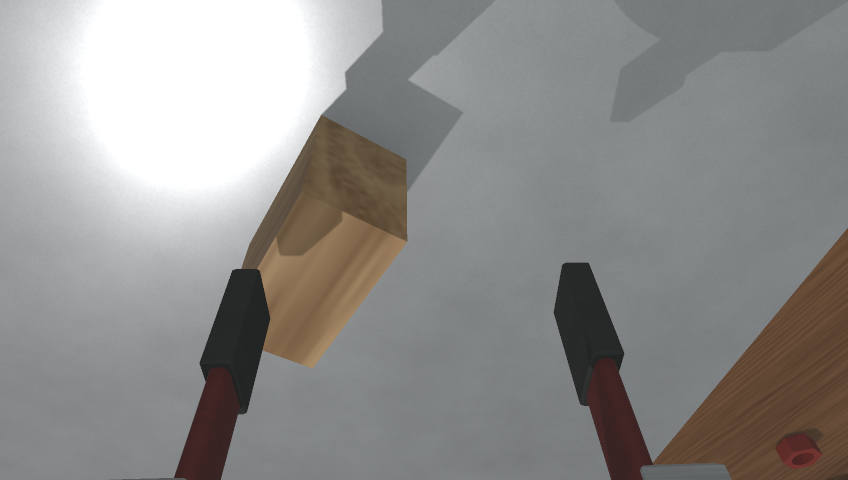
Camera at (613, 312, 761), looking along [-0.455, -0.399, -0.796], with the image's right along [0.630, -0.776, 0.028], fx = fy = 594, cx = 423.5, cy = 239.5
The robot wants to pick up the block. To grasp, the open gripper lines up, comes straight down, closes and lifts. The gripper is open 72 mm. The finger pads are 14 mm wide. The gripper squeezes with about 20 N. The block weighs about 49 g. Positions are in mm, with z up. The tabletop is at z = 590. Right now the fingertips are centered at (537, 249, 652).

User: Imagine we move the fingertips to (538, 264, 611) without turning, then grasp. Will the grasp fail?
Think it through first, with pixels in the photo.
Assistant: Open fingertips: (249, 173) and (496, 169)
Their height above the table: 21 mm
Way in: clear.
The fingers overlap it by 24 mm from their tips.
They meet a corner or a slope.
That's too steep for friction to hold.
Answer: Yes

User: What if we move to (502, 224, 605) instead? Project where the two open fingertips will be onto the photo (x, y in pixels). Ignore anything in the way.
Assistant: (302, 292) and (505, 288)

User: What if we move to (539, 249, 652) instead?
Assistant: (270, 288) and (564, 282)

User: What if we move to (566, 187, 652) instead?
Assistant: (528, 335) and (796, 329)

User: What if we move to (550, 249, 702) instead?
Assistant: (251, 448) and (674, 437)

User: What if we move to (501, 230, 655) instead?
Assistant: (260, 406) and (514, 399)

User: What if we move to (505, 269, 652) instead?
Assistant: (133, 332) and (413, 326)

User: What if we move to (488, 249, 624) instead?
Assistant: (204, 324) and (428, 319)
